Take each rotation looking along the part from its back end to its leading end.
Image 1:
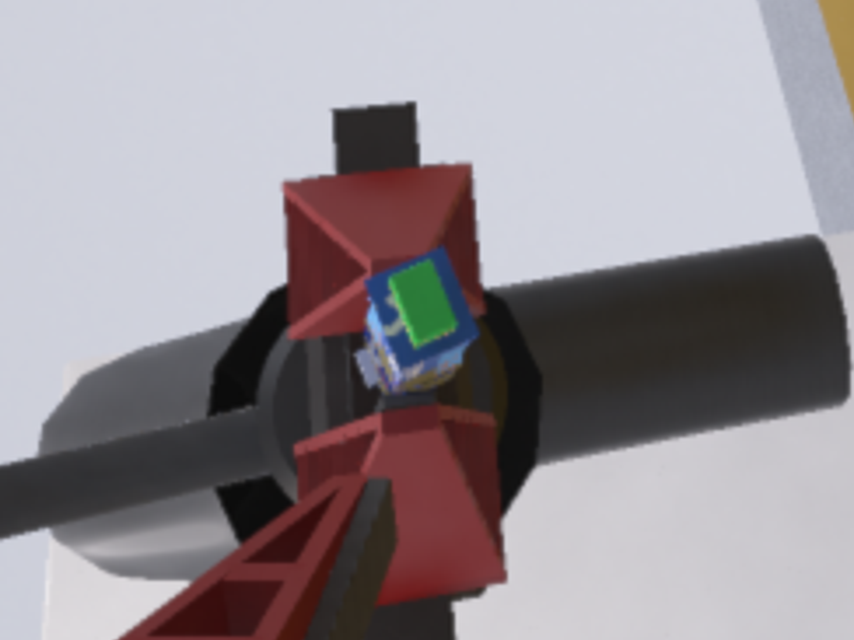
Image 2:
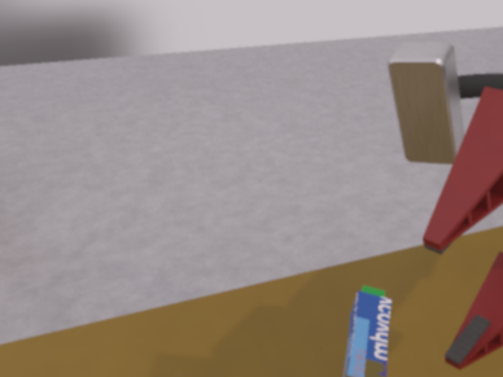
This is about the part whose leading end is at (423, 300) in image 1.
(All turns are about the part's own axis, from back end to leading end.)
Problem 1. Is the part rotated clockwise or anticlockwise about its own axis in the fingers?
Clockwise
